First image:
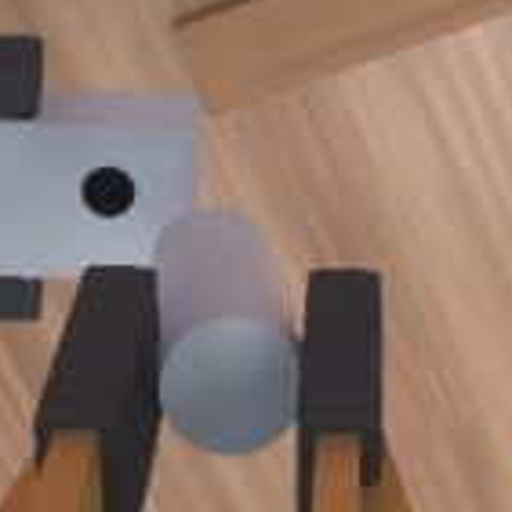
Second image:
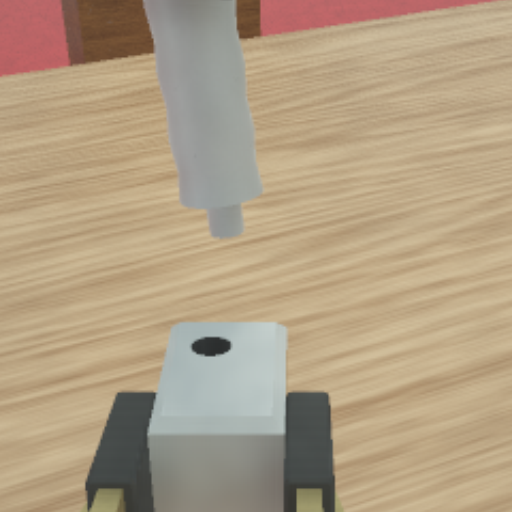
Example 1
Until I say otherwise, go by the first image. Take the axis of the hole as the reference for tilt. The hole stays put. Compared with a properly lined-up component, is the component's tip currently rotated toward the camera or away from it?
The tip is rotated 8° away from the camera.
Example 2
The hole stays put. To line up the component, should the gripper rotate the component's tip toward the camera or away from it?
Rotate the tip 8° toward the camera.
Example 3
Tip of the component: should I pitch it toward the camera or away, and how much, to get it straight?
Toward, 8°
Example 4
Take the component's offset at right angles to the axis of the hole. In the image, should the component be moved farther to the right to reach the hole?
No
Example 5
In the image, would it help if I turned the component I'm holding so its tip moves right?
Yes
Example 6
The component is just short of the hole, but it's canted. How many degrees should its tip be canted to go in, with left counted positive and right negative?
-3°
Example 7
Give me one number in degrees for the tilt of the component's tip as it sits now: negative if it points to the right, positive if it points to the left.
+3°
